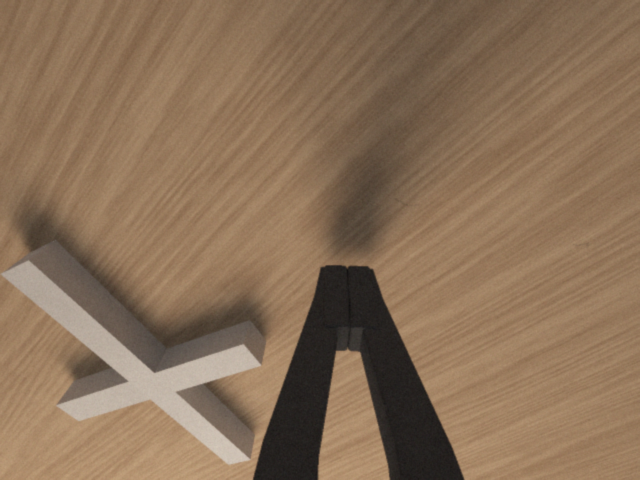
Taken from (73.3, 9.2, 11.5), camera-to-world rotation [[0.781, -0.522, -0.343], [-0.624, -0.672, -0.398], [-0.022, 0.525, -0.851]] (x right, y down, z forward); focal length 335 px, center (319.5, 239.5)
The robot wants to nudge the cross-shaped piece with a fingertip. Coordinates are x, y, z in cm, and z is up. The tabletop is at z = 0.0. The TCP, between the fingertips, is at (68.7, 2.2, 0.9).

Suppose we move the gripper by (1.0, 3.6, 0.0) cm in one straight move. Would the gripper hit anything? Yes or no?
No

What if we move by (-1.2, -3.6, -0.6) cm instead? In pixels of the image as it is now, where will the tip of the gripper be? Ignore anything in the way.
(371, 330)

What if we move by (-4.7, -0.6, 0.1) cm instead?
(270, 337)

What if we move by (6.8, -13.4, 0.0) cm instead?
(621, 381)

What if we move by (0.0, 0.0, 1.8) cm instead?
(348, 309)

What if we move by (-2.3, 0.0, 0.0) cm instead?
(301, 304)
